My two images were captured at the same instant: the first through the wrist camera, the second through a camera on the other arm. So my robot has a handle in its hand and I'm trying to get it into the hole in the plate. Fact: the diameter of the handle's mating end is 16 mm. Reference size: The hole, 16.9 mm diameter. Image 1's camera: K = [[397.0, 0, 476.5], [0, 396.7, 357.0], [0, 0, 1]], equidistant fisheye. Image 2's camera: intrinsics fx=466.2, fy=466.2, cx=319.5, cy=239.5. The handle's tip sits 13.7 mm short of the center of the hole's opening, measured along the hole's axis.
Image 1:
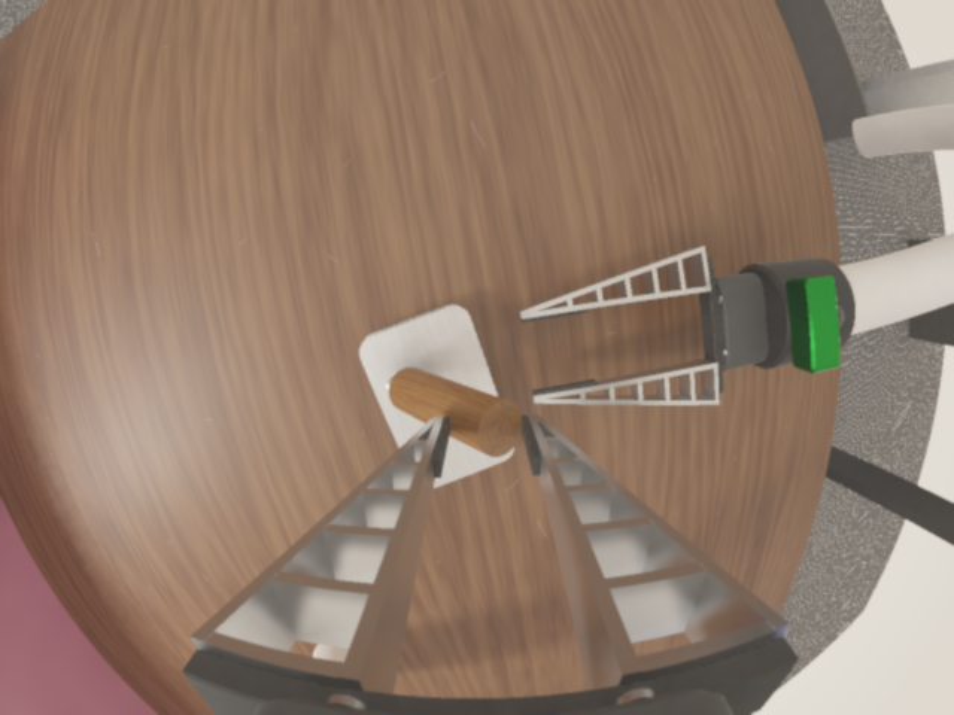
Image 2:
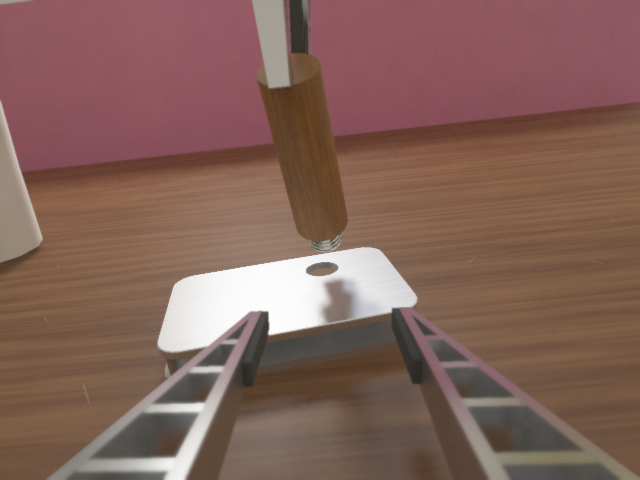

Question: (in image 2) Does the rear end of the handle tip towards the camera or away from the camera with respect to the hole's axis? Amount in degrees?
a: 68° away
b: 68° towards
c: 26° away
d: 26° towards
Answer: d
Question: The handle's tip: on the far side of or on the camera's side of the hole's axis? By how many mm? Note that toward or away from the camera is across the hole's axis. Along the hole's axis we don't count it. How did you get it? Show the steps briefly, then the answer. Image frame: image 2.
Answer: Image 2: tip at (326, 241), hole at (321, 268)
Image 1: tip at (398, 384), hole at (403, 383)
Let g be the gap along the axis, d the offset away from image 2's camera, and s the offset to the right in image 2
s ≈ 3.6 mm
In image 2 it looks 13.4 mm out along the axis: 0.91 g + 0.42 d = 13.4
In image 1 it looks -3.1 mm across the axis (right is positive): -0.97 d - 0.24 s = -3.1
Solving: g = 13.7 mm, d = 2.3 mm
Answer: 2.3 mm to the far side
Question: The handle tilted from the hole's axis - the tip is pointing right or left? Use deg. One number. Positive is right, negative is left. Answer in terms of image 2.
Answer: 4
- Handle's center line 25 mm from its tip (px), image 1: (419, 393)
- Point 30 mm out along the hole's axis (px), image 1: (404, 397)
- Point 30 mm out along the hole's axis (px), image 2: (315, 212)
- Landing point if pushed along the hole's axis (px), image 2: (328, 266)
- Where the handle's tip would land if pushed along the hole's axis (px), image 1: (398, 378)
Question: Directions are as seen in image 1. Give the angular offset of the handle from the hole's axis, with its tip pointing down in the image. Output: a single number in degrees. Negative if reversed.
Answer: 1
